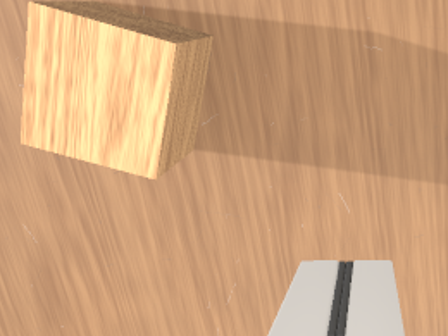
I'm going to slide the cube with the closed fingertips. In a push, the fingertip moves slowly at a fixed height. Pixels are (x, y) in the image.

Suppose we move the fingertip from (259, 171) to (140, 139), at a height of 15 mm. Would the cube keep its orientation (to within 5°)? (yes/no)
no

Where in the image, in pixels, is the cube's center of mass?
(123, 86)

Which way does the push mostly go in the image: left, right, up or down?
left
